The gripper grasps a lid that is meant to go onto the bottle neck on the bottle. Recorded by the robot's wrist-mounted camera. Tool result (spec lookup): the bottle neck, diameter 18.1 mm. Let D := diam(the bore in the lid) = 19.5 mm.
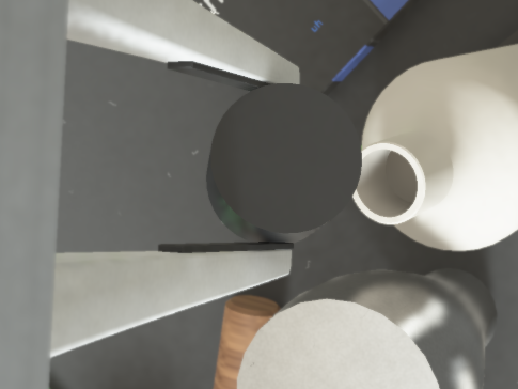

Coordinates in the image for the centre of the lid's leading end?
(273, 180)
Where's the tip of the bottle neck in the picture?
(386, 183)
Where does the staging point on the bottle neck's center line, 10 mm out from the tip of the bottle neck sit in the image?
(364, 192)
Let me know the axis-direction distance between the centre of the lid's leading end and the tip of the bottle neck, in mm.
49.6 mm
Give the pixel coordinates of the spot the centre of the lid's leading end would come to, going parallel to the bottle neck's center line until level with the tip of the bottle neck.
(398, 137)
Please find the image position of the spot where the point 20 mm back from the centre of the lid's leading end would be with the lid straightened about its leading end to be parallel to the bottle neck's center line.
(202, 203)
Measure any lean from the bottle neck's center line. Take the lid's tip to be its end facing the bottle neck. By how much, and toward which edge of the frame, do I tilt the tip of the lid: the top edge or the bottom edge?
5° toward the top edge
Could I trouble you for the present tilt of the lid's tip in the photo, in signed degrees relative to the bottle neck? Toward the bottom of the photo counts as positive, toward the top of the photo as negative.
+5°
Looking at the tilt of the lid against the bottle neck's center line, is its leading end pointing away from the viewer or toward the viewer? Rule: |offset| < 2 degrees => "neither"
Away
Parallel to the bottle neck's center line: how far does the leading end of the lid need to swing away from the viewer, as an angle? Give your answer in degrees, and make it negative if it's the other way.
-42
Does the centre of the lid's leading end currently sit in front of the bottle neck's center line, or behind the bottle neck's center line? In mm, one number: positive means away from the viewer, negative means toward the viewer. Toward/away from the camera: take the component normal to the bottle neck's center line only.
-6.7
